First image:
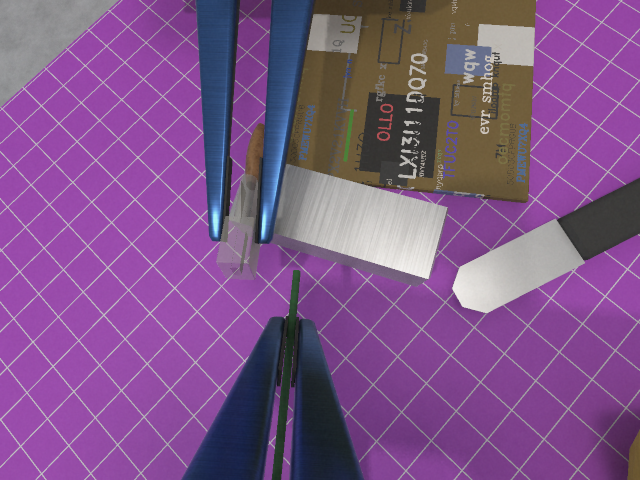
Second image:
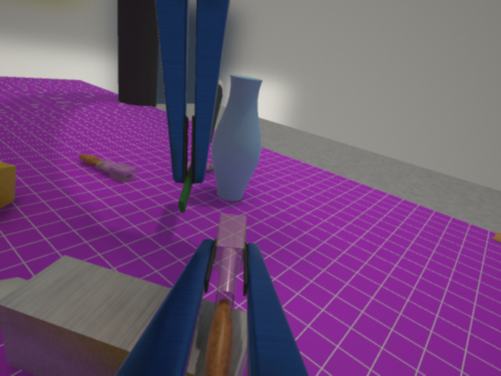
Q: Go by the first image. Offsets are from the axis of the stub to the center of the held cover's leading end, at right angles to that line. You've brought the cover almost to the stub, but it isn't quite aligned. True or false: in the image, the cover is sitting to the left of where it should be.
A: True
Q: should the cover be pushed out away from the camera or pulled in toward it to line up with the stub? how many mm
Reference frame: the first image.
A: pulled in toward the camera, 11 mm
